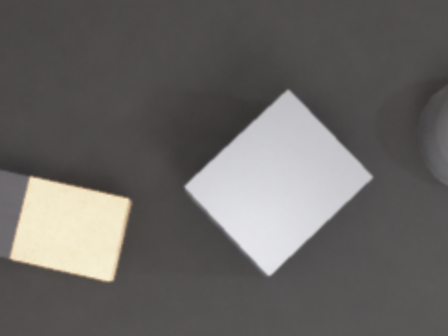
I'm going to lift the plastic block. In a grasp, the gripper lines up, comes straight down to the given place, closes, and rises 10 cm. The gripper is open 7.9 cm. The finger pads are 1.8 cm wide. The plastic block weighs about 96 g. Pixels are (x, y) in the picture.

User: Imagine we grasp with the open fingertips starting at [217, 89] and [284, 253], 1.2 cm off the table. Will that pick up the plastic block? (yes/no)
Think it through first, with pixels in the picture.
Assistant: Way in: a finger hits the plastic block at [268, 259].
Answer: no
